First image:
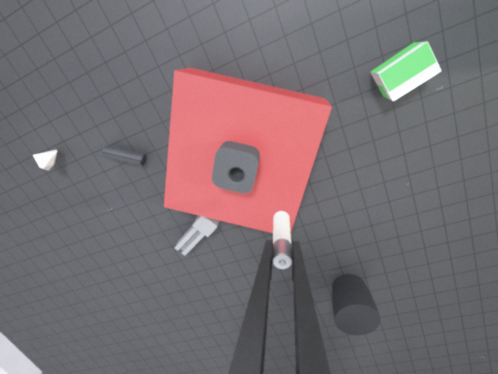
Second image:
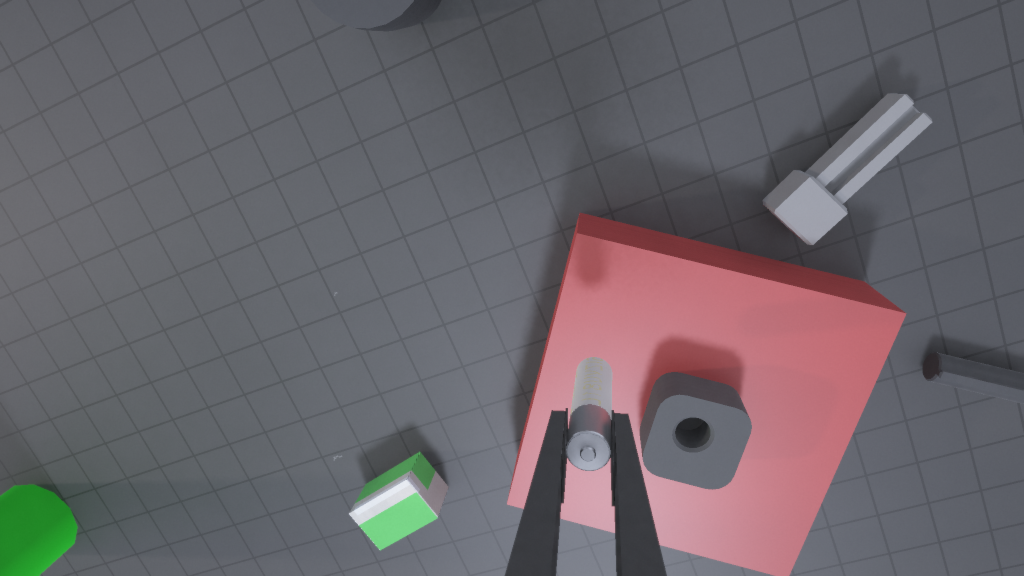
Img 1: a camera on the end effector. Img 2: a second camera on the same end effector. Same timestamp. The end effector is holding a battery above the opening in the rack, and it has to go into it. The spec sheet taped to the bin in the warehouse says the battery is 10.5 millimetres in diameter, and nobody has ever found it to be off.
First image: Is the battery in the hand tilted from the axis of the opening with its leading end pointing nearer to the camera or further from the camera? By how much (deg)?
nearer, 0.4 degrees

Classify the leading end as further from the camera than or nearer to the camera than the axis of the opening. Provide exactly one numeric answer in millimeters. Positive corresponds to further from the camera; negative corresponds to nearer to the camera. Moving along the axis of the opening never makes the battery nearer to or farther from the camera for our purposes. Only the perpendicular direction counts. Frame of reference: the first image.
19.0

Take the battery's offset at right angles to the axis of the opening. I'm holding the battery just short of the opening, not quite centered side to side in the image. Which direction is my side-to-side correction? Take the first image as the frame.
Leftward.
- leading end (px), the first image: (281, 217)
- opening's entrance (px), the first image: (236, 175)
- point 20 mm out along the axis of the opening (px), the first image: (230, 188)
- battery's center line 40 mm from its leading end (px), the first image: (282, 257)
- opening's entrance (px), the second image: (693, 434)
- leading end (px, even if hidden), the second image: (594, 373)
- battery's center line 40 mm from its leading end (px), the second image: (588, 443)
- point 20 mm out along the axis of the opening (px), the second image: (702, 470)
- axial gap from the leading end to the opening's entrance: 11.6 mm
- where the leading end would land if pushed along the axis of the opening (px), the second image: (594, 357)
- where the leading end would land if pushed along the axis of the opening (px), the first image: (281, 209)
